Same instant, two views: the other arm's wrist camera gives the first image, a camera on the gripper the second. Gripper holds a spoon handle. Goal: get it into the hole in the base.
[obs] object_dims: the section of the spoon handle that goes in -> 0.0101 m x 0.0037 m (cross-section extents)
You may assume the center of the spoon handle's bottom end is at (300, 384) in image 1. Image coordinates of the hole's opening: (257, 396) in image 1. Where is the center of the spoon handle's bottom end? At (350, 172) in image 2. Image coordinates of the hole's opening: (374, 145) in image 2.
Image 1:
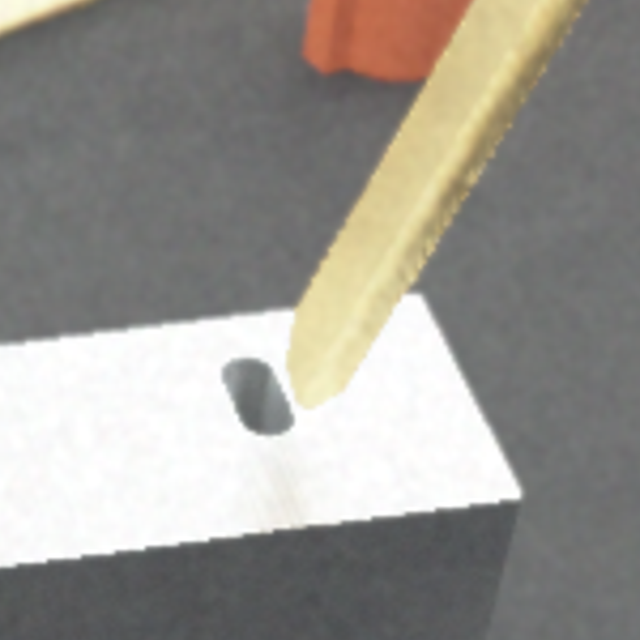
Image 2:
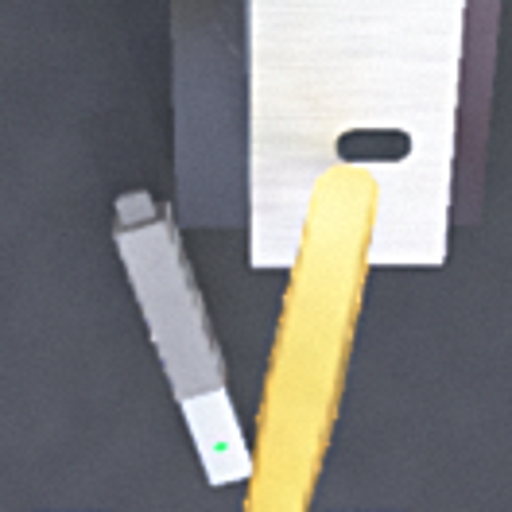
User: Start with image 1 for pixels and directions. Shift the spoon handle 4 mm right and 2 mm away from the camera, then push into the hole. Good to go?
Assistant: No. That move goes the wrong way. Tilt the spoon handle's back end 17° left and 5° away from the camera, pivoting on its leading end. Move the spoon handle 4 mm left and 2 mm away from the camera. Then push it straight in.
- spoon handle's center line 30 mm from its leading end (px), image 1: (456, 122)
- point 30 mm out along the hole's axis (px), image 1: (299, 96)
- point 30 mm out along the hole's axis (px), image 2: (392, 228)
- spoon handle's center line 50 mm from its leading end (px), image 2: (298, 407)
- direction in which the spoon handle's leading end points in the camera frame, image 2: [0.19, -0.76, 0.62]
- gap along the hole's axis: 4 mm
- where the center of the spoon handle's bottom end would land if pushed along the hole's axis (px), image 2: (349, 162)
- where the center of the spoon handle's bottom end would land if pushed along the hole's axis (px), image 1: (295, 416)

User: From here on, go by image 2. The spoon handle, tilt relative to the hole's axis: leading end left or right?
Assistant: right

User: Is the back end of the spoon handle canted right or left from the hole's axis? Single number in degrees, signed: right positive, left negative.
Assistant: -14

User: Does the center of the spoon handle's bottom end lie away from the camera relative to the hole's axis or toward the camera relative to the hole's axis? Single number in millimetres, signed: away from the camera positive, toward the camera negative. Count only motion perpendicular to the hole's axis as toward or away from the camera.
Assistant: +2

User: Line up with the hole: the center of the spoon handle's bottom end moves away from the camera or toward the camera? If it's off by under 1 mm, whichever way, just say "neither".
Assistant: toward
